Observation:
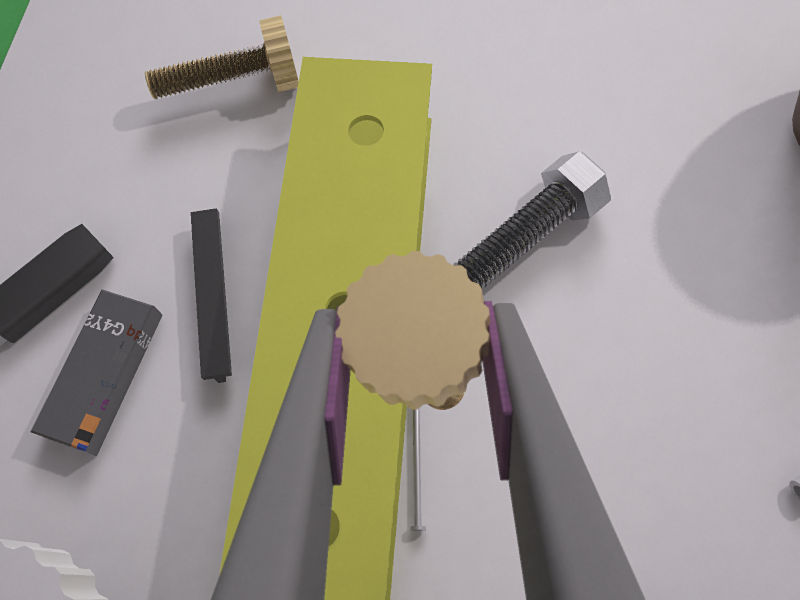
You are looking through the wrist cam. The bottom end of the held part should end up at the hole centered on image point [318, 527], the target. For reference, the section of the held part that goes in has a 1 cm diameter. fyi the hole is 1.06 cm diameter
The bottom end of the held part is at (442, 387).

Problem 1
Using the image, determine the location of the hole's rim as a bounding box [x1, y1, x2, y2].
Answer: [296, 504, 339, 549]

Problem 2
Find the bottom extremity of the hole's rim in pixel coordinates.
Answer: (317, 549)

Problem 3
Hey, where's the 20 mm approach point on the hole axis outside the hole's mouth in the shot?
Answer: (306, 520)

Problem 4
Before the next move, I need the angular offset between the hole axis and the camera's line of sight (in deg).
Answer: 9°

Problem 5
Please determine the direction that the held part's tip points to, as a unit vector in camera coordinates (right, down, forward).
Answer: [0.15, 0.31, 0.94]

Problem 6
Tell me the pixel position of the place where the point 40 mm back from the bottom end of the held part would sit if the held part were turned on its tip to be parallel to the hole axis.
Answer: (448, 327)

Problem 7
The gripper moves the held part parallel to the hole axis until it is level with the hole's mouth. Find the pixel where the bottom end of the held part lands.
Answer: (439, 420)

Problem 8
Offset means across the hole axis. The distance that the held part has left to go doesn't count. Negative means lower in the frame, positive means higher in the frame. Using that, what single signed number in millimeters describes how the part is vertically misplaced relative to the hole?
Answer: +26.0 mm

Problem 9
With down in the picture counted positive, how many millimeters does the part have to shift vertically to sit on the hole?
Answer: 26.0 mm

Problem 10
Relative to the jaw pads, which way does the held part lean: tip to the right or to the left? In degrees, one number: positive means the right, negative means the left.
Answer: 7

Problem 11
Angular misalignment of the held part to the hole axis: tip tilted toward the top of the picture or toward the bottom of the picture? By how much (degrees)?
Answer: Up, 2°

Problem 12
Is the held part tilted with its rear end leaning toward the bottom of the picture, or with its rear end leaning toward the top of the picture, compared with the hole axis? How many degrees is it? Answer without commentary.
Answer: Down, 2°

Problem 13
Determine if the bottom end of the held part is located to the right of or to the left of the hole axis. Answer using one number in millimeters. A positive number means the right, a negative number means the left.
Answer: 30.2

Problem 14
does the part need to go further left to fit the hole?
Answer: yes

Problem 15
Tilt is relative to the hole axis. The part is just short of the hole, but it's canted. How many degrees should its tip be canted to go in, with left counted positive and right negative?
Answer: +7°

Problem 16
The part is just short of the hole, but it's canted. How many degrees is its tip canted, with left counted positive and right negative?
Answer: -7°
